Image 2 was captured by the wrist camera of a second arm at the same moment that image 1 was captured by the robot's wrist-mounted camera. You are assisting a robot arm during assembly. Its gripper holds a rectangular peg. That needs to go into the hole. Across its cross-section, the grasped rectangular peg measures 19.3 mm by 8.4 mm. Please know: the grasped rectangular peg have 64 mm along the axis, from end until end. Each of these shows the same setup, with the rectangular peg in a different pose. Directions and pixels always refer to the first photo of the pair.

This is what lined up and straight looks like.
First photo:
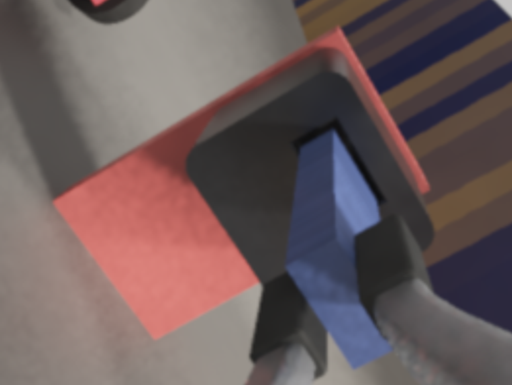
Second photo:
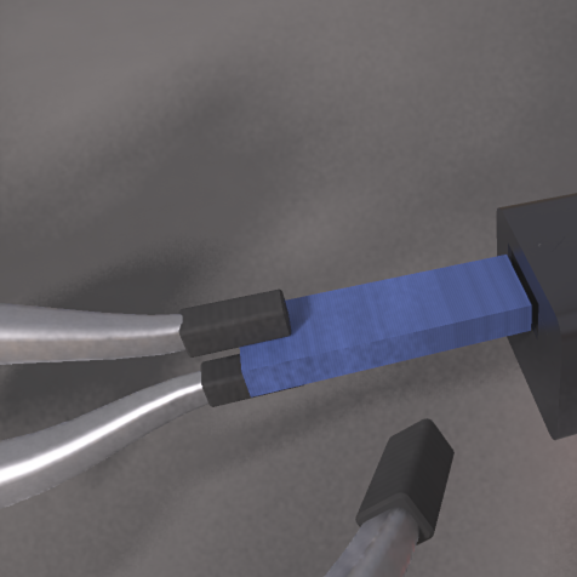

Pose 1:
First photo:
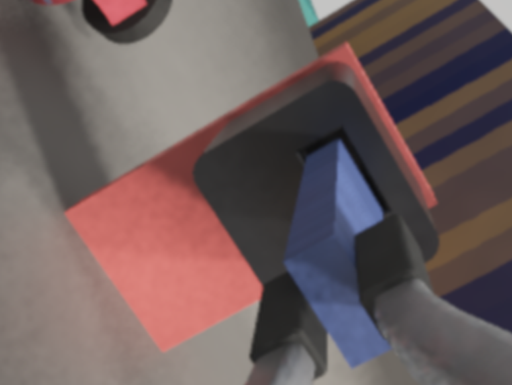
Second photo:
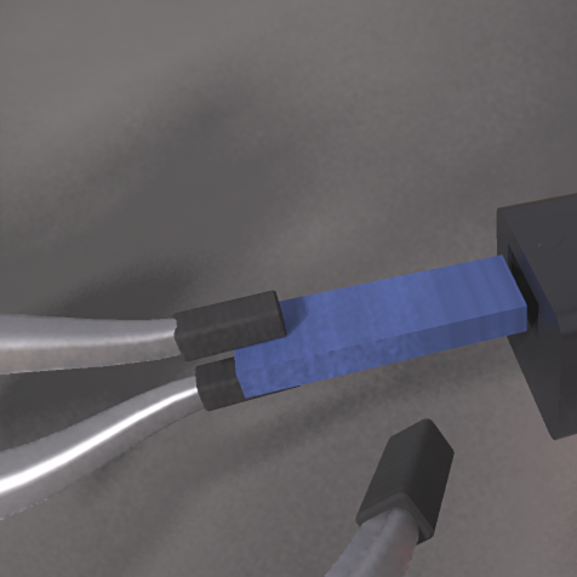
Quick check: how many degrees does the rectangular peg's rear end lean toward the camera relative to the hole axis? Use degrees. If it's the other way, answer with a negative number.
0
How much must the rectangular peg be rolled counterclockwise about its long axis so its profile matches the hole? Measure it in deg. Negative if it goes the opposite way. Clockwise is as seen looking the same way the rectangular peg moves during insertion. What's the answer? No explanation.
0
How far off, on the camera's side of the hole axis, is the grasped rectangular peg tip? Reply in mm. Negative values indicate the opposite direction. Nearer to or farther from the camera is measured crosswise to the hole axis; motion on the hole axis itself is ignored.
+0.1
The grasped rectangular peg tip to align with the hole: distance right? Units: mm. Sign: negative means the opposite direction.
-0.2
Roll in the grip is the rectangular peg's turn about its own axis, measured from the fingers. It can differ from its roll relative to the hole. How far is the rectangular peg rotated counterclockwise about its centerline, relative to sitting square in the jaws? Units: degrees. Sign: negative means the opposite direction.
0
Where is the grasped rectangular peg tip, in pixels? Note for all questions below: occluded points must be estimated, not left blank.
[344, 183]

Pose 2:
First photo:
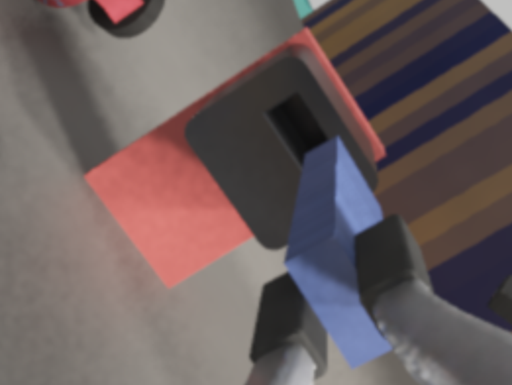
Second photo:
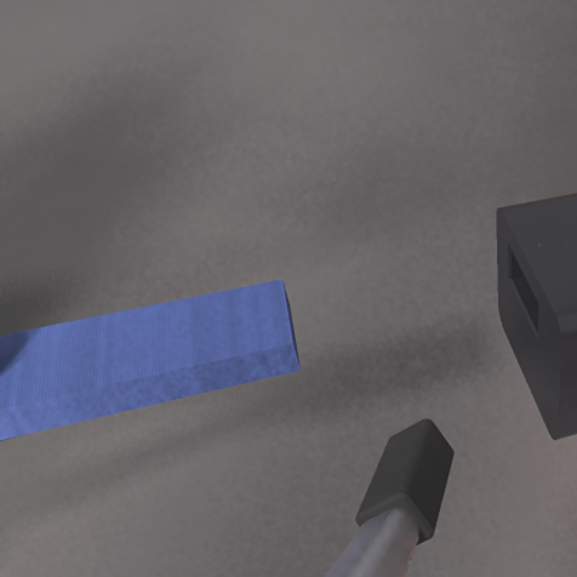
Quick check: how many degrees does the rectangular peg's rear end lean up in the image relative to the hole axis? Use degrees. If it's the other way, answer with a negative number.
0
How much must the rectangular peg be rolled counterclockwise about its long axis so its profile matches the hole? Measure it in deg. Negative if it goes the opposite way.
+2
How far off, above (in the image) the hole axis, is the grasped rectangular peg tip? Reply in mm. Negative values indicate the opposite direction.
+1.1
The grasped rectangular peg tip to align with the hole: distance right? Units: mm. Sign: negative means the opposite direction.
-12.3
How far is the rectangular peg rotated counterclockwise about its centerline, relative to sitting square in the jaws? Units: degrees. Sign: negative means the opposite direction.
0
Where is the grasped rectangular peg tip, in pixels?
[343, 181]

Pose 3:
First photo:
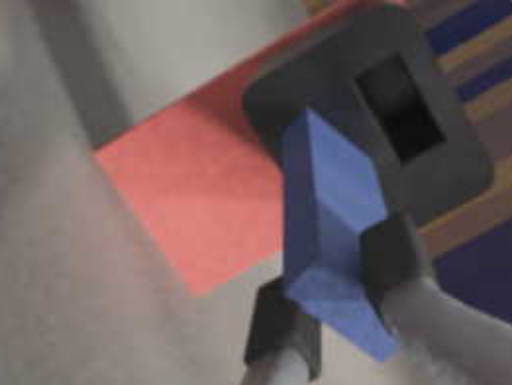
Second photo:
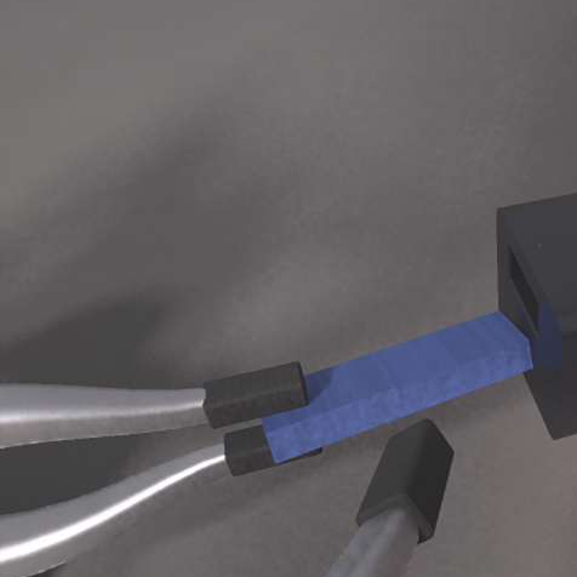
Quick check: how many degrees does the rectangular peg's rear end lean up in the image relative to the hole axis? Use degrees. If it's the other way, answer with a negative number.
-6
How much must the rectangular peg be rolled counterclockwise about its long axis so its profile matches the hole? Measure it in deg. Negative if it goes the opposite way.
-18
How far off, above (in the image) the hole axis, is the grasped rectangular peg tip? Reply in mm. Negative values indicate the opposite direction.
-8.0
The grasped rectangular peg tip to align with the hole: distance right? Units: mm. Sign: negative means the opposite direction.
+15.8
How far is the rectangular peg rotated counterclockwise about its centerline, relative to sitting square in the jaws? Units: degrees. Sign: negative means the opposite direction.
+18
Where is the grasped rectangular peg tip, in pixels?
[327, 147]
